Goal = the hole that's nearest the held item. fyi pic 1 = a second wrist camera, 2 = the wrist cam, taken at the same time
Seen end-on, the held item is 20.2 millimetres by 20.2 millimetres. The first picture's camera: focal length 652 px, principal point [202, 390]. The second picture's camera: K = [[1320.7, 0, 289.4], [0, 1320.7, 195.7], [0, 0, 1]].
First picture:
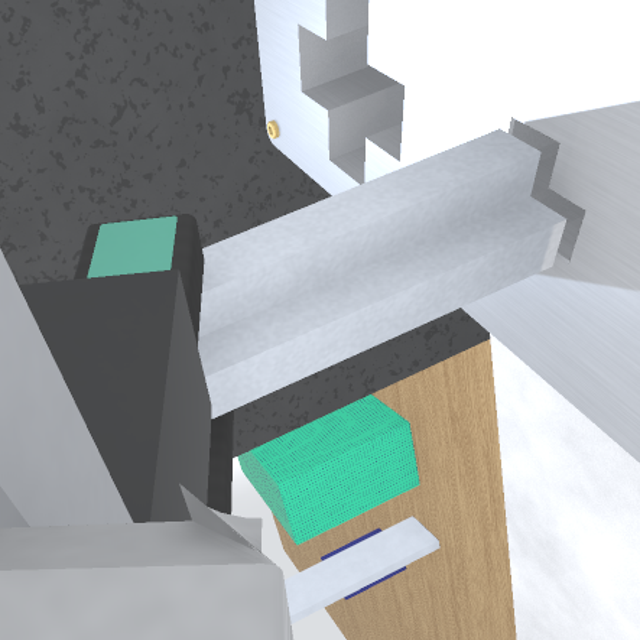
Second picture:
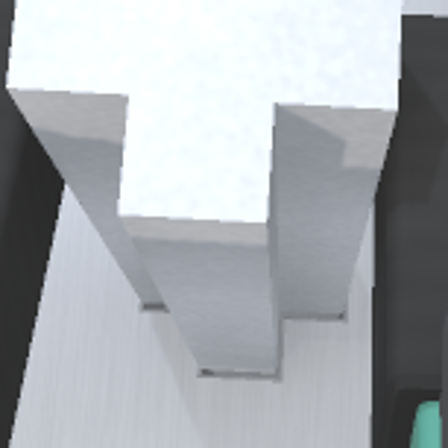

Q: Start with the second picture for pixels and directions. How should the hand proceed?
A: It's lined up and straight, so slide it straight in.

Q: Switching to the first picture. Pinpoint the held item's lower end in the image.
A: [505, 207]

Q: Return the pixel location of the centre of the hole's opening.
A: [518, 201]

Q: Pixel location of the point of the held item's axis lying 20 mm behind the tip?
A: [381, 259]

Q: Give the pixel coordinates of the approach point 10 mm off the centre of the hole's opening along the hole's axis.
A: [458, 227]

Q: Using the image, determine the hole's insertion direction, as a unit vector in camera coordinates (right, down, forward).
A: [0.90, -0.40, 0.15]

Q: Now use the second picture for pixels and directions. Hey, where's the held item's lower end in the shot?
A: [244, 271]

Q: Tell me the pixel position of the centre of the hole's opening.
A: [246, 275]

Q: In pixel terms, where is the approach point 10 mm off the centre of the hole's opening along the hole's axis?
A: [242, 256]

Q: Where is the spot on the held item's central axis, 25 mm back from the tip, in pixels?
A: [235, 214]

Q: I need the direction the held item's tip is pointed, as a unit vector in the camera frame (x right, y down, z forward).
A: [0.00, 0.24, 0.97]

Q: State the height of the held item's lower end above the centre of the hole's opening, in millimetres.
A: 2.2

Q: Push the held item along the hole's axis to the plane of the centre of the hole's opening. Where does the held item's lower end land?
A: [245, 275]

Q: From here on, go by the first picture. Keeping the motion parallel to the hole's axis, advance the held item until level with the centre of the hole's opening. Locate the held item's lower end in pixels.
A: [518, 201]
